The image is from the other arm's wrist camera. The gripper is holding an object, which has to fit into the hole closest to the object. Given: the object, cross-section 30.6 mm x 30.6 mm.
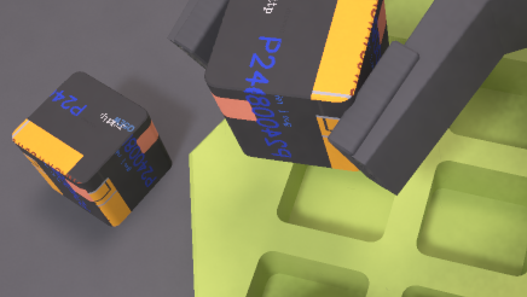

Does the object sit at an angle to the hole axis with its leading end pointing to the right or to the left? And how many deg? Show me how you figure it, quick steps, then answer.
Leading end at [317, 107]
20 mm back along its center line: [300, 52]
If it were straight, that would be at [309, 47]
The difference has a component of 9.6 px to the left
At about 4.83 px/mm, that's 9.6 / 4.83 = 2.0 mm
Its rear end leans asin(2.0 / 20) = 6° that way, so its leading end points to the right
Answer: 6° right
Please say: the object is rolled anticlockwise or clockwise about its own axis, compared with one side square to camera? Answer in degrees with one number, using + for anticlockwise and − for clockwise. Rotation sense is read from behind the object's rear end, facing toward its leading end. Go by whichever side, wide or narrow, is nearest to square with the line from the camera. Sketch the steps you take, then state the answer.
Across its leading end, its midline runs from [255, 100] to [380, 115]
Square to the camera, that would run from [255, 126] to [379, 88]
So it's rolled about 28° clockwise
Answer: -28
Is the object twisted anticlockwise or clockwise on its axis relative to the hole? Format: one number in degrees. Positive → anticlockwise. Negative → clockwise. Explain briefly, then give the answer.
Across its leading end, its midline runs from [255, 100] to [380, 115]
Matched to the hole, that would run from [256, 97] to [380, 117]
So it's rolled about 2° anticlockwise
Answer: +2
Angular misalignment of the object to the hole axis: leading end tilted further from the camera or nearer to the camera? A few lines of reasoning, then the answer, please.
If it were straight, the object would be seen about 37° from end-on
It's seen about 35° from end-on
Its rear end leans 37 - 35 = 2° nearer to the camera, so its leading end points further from the camera
Answer: further
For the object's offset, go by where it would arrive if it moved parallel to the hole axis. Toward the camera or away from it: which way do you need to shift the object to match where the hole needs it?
Away
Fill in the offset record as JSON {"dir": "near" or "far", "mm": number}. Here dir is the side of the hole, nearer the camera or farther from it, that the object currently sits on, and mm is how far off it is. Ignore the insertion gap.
{"dir": "near", "mm": 3.8}
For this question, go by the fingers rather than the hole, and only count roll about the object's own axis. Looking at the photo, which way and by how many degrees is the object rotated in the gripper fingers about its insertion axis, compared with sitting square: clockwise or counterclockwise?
counterclockwise, 27°
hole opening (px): [341, 185]
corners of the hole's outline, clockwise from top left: [305, 129], [407, 151], [380, 244], [273, 219]
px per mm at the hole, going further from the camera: 3.0
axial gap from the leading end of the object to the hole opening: 42.0 mm
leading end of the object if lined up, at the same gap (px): [333, 92]
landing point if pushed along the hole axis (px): [328, 197]
